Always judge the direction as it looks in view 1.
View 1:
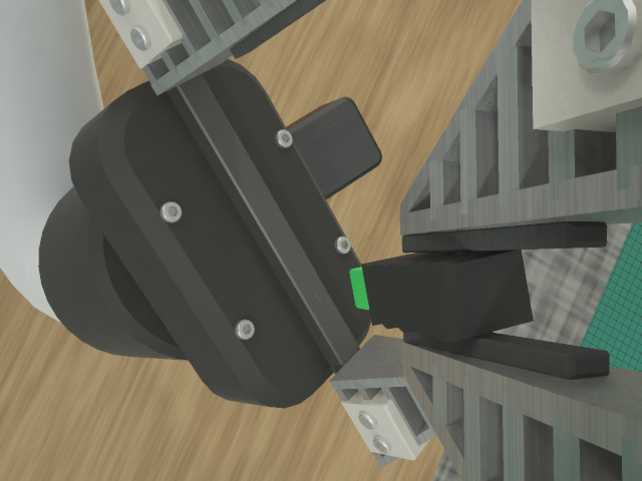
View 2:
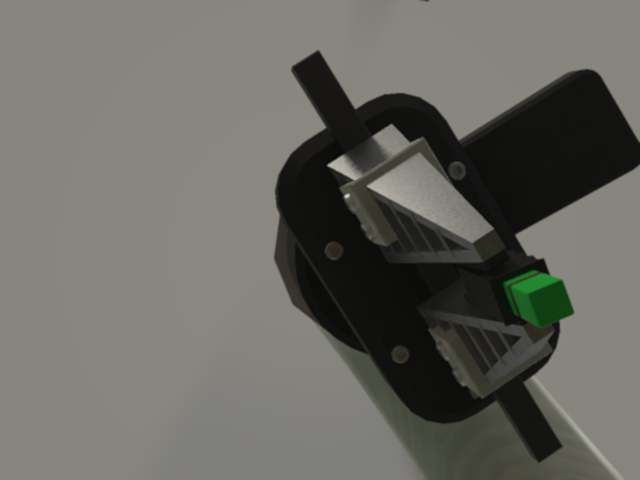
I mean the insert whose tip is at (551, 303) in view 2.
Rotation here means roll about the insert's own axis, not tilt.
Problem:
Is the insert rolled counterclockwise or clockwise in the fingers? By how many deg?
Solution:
10 degrees counterclockwise
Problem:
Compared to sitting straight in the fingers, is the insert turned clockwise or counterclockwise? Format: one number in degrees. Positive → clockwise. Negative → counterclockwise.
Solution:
-10
